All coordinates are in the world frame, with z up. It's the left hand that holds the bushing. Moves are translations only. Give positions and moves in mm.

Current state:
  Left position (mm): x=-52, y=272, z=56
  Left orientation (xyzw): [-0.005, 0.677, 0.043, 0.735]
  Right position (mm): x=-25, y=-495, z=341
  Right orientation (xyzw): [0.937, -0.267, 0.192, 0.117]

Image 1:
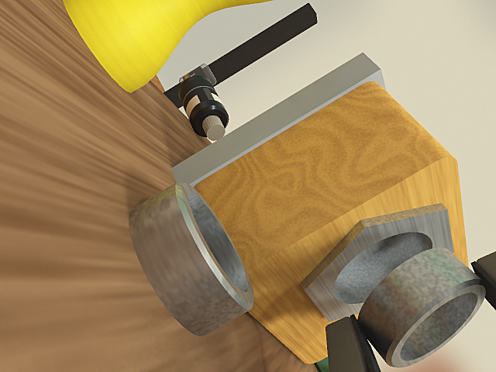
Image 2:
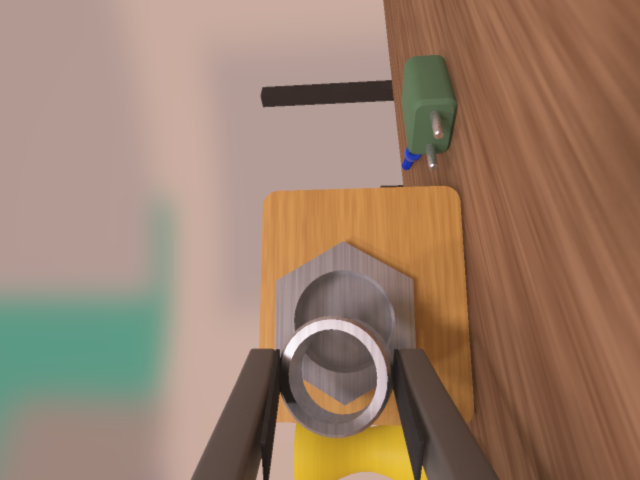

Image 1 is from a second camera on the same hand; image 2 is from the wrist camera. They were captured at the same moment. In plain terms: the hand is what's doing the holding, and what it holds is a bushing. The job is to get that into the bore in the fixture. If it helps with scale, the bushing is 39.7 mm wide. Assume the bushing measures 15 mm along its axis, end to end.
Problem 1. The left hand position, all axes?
x=-52, y=272, z=56
